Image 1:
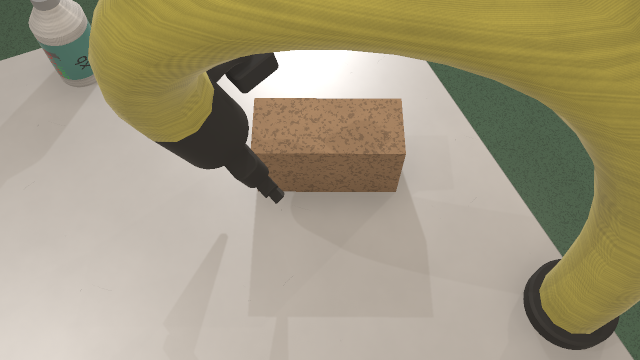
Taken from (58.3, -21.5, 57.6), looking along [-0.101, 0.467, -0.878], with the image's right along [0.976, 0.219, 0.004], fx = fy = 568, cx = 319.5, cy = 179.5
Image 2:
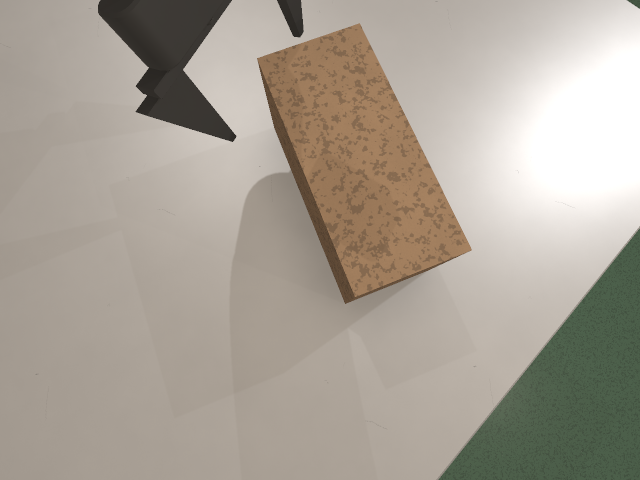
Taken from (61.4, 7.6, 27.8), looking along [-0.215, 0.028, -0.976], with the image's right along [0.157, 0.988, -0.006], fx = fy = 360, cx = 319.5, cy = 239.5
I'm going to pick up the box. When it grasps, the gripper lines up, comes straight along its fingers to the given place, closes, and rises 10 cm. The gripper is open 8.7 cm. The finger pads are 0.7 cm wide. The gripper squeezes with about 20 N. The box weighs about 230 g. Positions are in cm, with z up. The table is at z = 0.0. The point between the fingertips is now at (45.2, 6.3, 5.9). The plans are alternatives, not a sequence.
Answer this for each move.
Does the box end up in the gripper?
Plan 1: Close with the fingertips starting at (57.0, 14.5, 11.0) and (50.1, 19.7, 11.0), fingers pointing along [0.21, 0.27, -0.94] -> No
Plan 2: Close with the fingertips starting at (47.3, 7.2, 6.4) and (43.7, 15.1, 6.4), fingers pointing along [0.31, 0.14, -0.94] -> No
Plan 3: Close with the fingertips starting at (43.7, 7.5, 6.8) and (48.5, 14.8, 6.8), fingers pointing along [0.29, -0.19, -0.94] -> No
